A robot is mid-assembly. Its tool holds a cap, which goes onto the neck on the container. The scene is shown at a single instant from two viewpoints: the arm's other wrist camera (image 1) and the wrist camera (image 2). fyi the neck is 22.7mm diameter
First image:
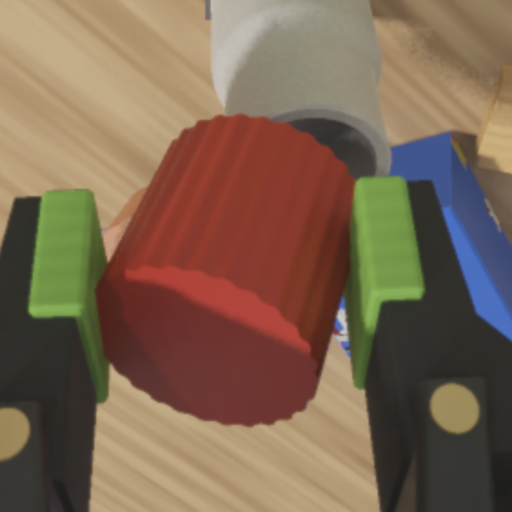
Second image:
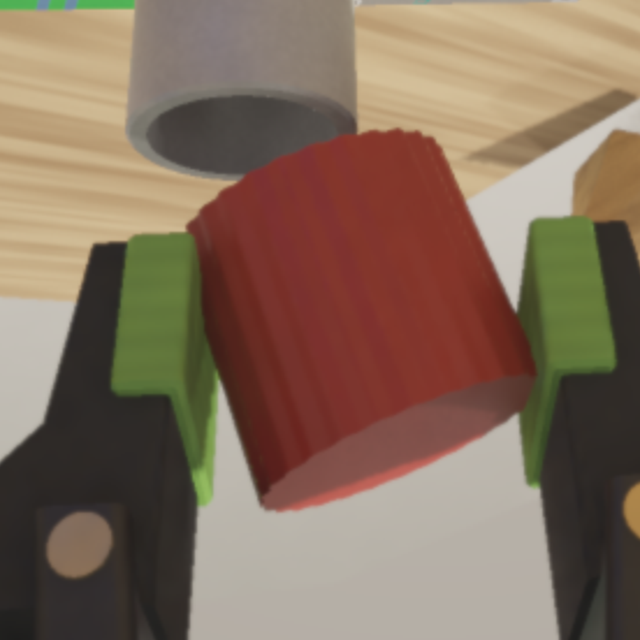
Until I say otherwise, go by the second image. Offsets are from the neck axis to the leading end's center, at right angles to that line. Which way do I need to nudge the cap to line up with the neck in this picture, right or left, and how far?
Left, 7 mm
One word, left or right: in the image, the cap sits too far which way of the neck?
right
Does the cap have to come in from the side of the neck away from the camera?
Yes
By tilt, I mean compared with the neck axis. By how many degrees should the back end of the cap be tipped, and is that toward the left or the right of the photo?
19.1°, toward the left.
